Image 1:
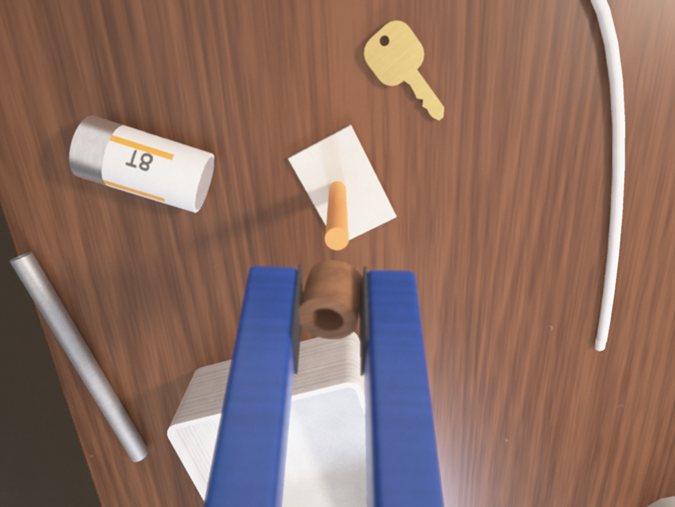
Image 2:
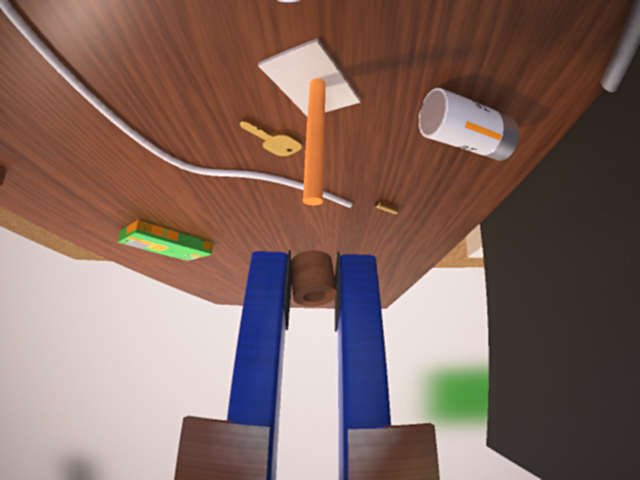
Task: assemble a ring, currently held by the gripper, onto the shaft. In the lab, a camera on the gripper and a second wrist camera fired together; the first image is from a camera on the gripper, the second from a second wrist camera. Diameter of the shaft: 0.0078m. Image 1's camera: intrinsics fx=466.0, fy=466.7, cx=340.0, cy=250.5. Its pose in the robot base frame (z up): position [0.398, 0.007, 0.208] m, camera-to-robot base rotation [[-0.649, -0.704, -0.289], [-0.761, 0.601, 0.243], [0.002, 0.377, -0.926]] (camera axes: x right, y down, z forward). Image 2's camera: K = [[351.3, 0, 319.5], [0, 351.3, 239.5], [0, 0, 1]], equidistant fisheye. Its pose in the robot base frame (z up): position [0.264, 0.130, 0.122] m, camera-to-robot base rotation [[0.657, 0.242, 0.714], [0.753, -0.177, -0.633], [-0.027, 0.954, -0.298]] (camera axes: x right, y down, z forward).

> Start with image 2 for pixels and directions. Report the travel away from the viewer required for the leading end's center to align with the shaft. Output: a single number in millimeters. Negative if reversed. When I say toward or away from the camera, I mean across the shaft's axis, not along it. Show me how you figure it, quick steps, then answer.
Image 2: leading end at (310, 261), shaft at (312, 201)
Image 1: leading end at (335, 280), shaft at (336, 238)
Let g be the gap along the axis, d the offset away from image 2's camera, and s the offset to the right in image 2
s ≈ 0.1 mm
In image 2 it looks 22.2 mm out along the axis: 0.92 g + 0.4 d = 22.2
In image 1 it looks 11.5 mm out along the axis: 0.35 g - 0.94 d - 0.03 s = 11.5
Solving: g = 25.3 mm, d = -2.8 mm
Final answer: +2.8
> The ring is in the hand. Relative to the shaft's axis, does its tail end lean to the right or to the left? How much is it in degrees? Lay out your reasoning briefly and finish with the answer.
Leading end at (310, 261)
10 mm back along its center line: (313, 285)
If it were straight, that would be at (310, 288)
The difference has a component of 3.8 px to the right
At about 2.8 px/mm, that's 3.8 / 2.8 = 1.4 mm
Its tail end leans asin(1.4 / 10) = 8° that way, so its leading end points to the left
Final answer: 8° right
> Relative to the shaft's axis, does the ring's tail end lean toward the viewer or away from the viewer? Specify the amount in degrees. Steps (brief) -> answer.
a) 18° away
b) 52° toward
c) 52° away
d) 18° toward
If it were straight, the ring would be seen about 76° from end-on
It's seen about 58° from end-on
Its tail end leans 76 - 58 = 18° toward the viewer, so its leading end points away from the viewer
Final answer: d
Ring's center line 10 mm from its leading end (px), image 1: (329, 307)
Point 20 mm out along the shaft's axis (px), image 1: (336, 263)
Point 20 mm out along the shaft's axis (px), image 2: (311, 249)
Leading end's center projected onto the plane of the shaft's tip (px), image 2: (313, 198)
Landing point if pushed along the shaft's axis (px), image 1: (336, 246)
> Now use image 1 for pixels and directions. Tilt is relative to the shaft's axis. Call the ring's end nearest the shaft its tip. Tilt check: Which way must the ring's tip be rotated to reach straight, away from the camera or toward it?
The tip must be rotated 19° away from the camera.
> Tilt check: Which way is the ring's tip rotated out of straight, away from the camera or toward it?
The tip is rotated 19° toward the camera.
